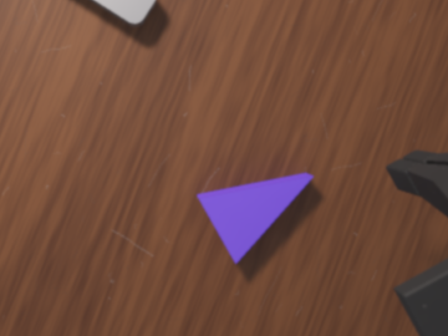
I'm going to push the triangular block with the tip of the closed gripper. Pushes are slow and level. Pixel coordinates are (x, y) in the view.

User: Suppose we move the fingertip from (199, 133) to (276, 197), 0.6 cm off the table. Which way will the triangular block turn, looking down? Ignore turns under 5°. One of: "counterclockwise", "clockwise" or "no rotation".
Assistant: clockwise
